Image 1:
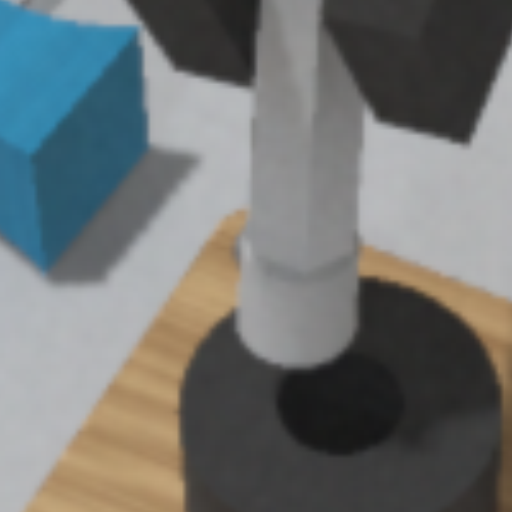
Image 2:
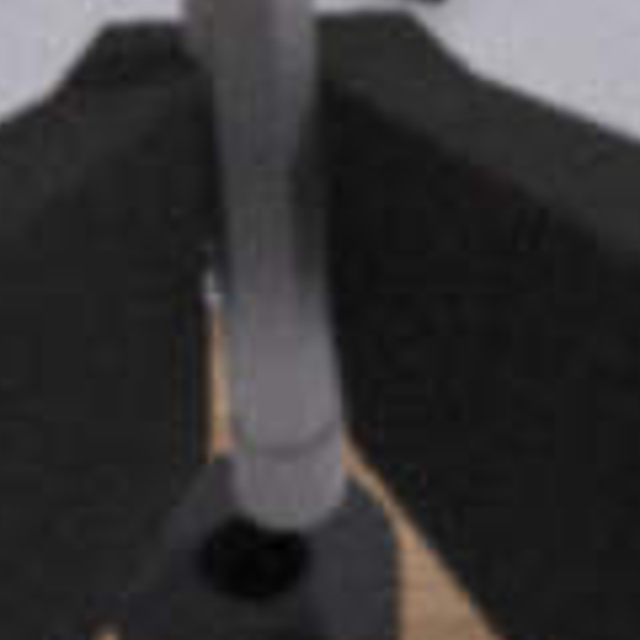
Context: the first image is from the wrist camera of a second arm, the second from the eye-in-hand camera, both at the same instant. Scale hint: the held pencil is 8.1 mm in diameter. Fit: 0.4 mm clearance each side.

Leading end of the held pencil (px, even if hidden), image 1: [295, 332]
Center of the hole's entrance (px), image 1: [340, 402]
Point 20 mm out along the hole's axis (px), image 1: [337, 222]
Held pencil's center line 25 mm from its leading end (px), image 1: [310, 66]
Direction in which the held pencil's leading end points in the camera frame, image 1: [-0.06, 0.78, 0.62]
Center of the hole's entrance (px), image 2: [253, 557]
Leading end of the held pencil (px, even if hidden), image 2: [290, 491]
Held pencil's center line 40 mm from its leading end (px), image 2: [256, 109]
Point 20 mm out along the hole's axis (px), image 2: [239, 368]
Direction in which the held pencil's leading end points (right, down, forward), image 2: [0.07, 0.76, 0.65]
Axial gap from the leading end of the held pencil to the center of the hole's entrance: 0.007 m
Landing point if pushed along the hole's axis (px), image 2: [294, 553]
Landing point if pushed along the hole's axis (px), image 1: [297, 392]

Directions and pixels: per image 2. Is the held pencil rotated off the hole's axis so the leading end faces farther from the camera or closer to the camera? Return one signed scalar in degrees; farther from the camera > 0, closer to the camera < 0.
6

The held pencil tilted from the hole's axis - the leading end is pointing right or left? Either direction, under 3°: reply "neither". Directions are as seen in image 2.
neither

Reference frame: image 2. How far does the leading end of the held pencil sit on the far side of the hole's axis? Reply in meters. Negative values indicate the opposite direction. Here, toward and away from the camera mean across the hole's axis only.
0.000
